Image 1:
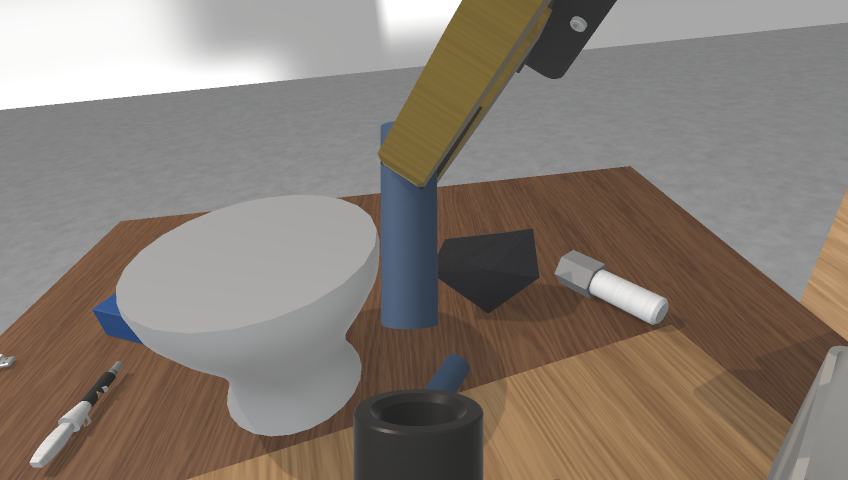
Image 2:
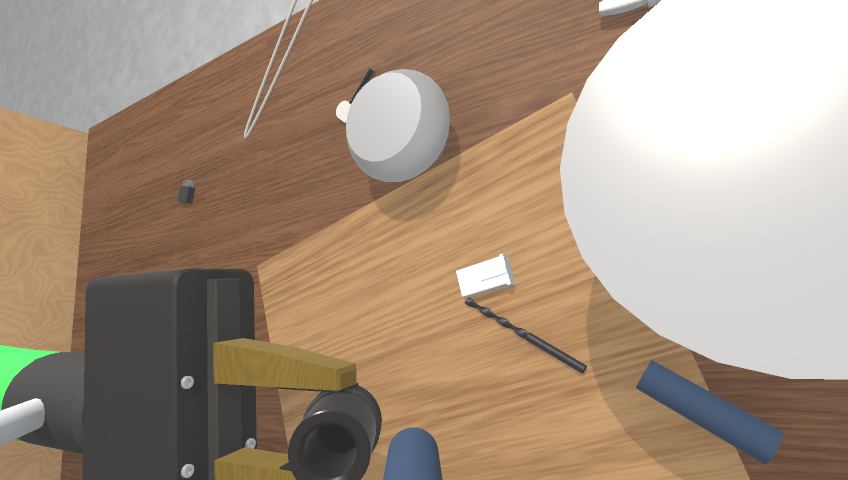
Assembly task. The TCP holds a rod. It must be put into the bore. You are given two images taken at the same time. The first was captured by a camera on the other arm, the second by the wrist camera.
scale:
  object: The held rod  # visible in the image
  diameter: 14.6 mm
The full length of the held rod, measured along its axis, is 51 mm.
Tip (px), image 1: (410, 323)
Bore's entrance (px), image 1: (418, 407)
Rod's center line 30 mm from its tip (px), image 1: (409, 208)
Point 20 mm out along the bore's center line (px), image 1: (418, 308)
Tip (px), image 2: (413, 453)
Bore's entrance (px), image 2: (329, 452)
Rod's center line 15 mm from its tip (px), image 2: (412, 474)
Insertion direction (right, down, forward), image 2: [-0.03, 0.10, 0.99]
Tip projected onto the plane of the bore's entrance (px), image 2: (412, 439)
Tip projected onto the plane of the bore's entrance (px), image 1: (410, 373)

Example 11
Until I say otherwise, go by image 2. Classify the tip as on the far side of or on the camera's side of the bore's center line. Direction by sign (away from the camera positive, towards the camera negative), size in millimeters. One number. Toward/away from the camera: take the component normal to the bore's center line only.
-9.9

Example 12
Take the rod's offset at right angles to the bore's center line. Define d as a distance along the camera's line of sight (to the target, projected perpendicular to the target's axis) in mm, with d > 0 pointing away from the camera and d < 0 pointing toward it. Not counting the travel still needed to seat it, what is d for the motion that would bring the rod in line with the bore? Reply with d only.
9.9

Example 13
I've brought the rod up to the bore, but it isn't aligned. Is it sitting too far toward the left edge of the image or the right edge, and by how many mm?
The right edge, 24.6 mm

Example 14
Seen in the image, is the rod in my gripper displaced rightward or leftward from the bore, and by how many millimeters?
Rightward, 24.6 mm
